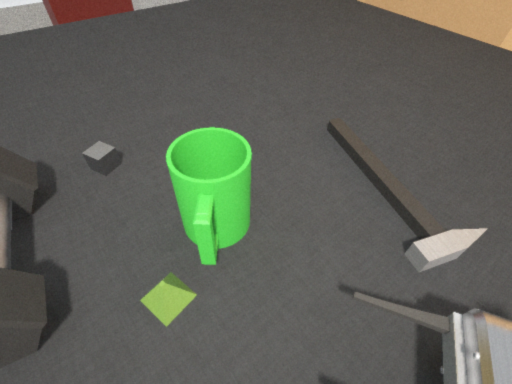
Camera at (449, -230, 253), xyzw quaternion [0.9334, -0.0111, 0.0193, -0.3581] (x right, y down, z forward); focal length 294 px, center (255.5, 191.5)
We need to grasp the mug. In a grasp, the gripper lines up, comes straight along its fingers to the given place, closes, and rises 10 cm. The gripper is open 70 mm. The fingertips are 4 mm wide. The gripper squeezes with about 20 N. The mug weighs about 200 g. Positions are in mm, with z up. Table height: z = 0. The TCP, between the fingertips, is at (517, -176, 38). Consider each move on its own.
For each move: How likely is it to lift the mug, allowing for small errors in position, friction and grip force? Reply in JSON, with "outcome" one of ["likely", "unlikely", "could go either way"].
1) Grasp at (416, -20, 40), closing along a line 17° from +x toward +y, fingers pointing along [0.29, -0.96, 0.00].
{"outcome": "unlikely"}
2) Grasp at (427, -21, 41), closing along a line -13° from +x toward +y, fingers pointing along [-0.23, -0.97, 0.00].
{"outcome": "could go either way"}
